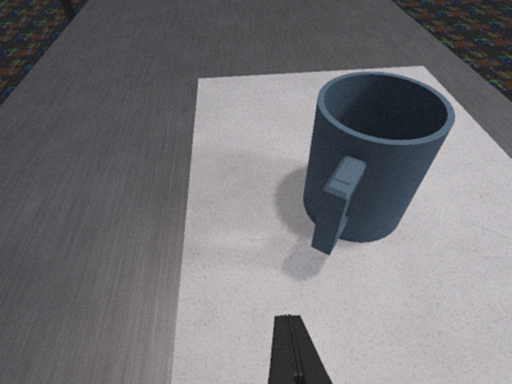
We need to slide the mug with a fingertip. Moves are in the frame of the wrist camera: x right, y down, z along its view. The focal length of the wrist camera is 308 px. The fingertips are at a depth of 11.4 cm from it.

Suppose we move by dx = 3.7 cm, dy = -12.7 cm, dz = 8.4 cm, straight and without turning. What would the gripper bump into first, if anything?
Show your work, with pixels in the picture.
Path of the gripper's tip: [287, 323] to [331, 69]
Height above the table: 6.0 cm to 8.2 cm
After 6.3 cm, a finger hits the mug at [322, 189].
Answer: The mug

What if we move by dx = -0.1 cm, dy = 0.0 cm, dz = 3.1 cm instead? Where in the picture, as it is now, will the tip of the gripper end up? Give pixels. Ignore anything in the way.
[278, 295]
